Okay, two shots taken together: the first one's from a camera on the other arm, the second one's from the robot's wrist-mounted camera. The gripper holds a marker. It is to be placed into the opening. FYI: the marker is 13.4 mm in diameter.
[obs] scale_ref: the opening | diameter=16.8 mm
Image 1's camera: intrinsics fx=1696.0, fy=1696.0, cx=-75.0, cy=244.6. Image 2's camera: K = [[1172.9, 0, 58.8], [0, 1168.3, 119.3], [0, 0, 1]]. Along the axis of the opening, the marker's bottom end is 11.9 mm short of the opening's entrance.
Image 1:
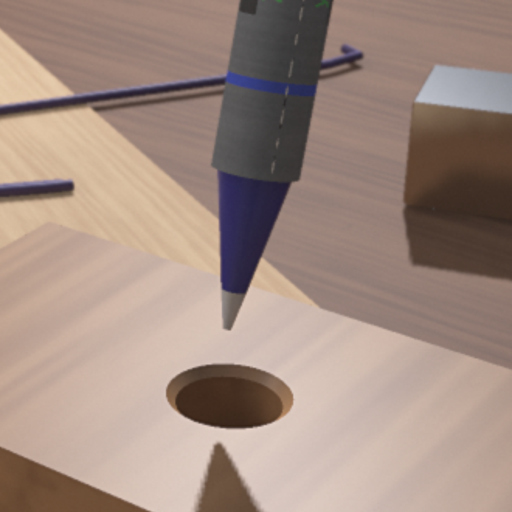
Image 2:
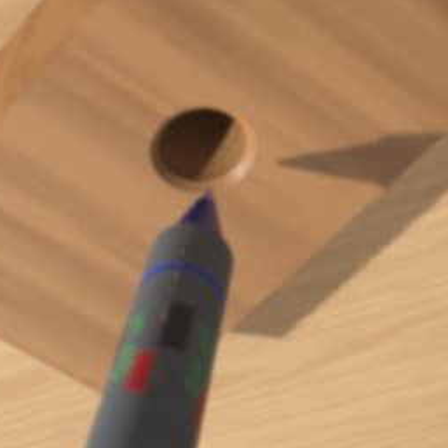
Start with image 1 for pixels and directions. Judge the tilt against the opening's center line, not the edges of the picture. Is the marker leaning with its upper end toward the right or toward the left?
Its upper end is leaning toward the right.
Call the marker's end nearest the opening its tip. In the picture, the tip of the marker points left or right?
left
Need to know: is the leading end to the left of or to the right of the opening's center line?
Left
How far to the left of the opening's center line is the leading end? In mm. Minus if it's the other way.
0.9
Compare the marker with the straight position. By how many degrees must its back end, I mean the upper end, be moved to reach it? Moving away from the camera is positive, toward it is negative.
-14°
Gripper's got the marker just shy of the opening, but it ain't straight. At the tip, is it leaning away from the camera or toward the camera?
Toward
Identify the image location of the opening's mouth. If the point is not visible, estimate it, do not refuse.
(229, 395)
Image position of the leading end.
(226, 328)
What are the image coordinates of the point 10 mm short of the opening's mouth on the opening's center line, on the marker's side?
(232, 339)
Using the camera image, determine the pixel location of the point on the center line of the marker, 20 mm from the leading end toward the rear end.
(249, 203)
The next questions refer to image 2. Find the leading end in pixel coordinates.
(209, 191)
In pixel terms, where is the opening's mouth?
(202, 150)
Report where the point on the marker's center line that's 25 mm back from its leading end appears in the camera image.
(191, 259)
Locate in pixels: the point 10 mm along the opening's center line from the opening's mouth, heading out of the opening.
(208, 180)
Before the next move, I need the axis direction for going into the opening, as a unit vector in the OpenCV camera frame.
[0.00, -0.53, 0.85]
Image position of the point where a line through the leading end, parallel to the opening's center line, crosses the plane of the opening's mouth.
(202, 154)
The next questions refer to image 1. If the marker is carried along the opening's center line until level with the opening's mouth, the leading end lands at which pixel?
(223, 395)
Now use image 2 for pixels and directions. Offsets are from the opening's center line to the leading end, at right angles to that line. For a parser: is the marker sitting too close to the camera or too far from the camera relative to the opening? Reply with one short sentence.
It is too far from the camera.
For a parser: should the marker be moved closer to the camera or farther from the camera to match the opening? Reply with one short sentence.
It should be moved closer to the camera.
